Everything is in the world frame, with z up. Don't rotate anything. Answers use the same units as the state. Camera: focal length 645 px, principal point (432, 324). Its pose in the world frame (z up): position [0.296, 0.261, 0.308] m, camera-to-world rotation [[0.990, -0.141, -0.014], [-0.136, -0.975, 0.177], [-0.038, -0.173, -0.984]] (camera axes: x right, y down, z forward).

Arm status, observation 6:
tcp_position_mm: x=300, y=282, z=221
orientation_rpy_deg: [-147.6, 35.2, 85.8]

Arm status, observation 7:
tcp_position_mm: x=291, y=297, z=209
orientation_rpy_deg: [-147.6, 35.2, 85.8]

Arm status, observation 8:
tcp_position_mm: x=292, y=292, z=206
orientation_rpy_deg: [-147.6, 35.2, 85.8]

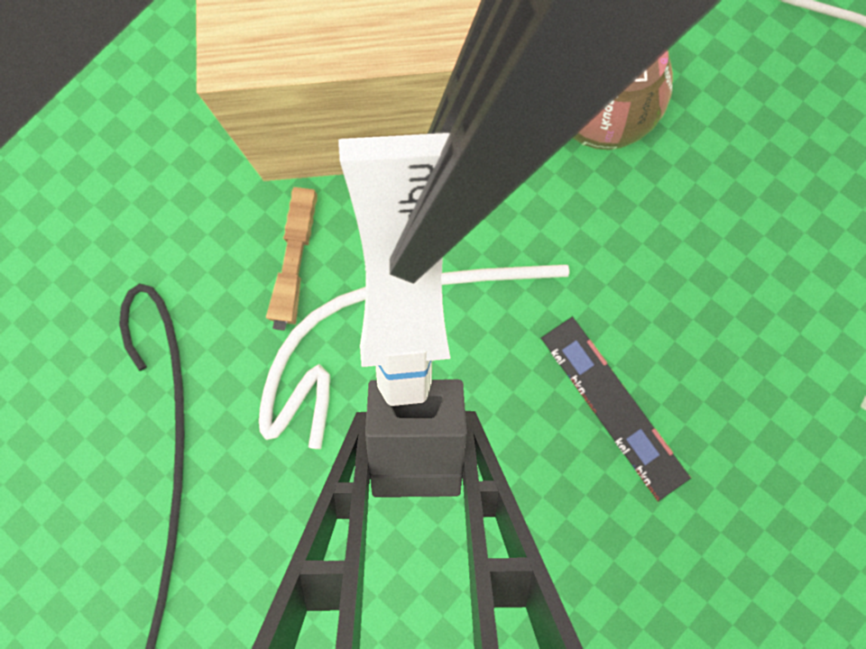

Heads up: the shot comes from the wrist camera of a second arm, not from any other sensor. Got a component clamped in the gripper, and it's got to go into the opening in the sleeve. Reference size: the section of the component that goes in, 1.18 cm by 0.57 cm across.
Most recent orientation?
[-147.6, 35.2, 85.8]

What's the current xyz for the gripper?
x=292, y=292, z=206

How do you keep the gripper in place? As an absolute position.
x=292, y=292, z=206
